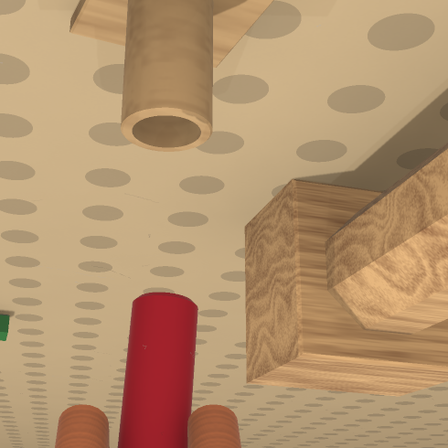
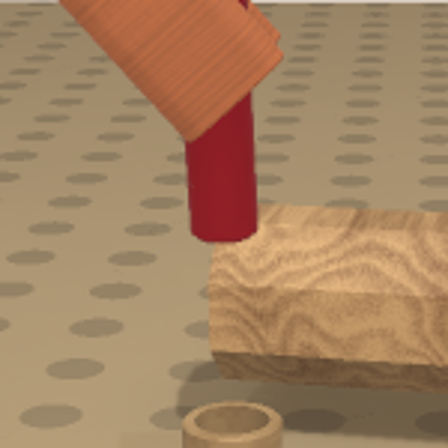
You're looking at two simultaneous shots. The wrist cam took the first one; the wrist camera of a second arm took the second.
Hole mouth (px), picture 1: (166, 132)
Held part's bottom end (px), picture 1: (165, 301)
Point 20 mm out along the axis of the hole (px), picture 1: (163, 233)
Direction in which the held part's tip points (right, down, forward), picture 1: [0.09, -0.90, 0.43]
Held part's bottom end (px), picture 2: (224, 234)
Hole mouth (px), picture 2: (232, 419)
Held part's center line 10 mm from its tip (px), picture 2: (221, 174)
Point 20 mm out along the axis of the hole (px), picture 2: (229, 307)
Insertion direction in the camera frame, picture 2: [0.01, 0.92, 0.40]
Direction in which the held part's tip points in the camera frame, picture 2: [0.04, 0.89, 0.45]
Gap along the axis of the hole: 32 mm
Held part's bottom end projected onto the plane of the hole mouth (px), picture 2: (229, 418)
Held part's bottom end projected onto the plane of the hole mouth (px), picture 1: (170, 131)
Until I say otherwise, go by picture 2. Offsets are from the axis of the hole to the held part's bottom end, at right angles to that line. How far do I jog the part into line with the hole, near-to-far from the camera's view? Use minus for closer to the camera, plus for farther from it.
-1 mm
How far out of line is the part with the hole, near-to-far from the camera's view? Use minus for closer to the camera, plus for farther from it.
+1 mm
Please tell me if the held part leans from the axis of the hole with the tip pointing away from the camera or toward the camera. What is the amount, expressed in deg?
3° away
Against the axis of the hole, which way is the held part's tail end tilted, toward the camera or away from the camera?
Toward
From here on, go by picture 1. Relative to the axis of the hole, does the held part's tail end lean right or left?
Left
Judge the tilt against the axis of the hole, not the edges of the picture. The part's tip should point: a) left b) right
a
